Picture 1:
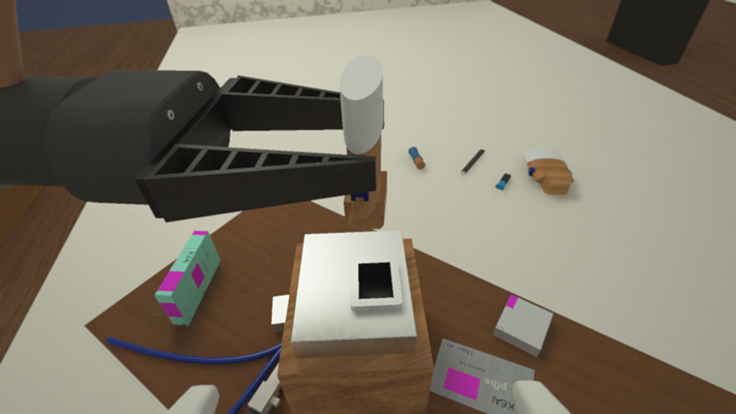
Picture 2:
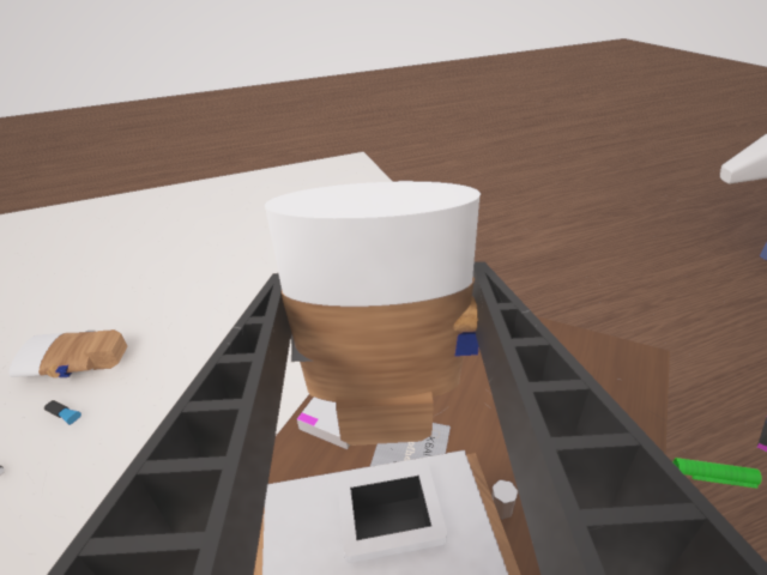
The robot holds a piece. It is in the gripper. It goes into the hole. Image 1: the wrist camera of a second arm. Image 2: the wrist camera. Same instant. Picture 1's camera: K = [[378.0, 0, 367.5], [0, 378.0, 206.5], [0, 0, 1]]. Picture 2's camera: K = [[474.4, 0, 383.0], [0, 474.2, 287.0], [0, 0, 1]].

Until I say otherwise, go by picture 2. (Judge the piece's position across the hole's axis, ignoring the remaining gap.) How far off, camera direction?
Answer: 3.8 mm too close to the camera.
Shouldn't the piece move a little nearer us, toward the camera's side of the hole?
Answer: No
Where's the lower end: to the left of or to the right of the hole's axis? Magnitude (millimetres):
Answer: 0.5 mm right
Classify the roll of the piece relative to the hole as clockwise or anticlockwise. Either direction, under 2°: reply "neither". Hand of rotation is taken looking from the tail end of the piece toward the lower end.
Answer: clockwise
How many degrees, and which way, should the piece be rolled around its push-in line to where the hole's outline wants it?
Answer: 7° counterclockwise.
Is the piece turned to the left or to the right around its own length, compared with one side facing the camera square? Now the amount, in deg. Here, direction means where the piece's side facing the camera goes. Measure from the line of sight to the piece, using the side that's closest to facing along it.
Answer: 0°
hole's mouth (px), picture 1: [375, 279]
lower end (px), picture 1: [367, 215]
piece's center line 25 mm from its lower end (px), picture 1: [366, 184]
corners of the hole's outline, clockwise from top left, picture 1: [357, 263], [390, 261], [393, 297], [358, 299]
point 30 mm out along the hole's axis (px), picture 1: [374, 252]
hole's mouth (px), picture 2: [389, 506]
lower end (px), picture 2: [385, 422]
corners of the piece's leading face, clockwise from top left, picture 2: [352, 405], [416, 401], [421, 441], [352, 445]
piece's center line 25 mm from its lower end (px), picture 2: [382, 376]
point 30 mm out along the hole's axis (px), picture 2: [387, 468]
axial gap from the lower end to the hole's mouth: 65.8 mm
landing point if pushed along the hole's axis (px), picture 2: [391, 514]
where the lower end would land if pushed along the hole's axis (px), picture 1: [370, 280]
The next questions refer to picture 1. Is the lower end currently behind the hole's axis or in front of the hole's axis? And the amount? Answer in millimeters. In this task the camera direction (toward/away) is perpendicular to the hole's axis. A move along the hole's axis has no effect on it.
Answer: 0.1 mm in front
